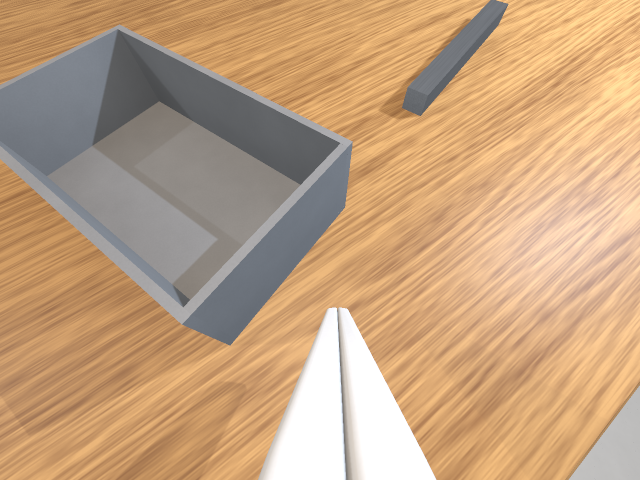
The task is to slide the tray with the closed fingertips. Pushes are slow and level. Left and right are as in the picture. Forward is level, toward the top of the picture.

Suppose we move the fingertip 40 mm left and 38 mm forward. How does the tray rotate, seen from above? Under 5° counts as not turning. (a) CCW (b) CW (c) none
c
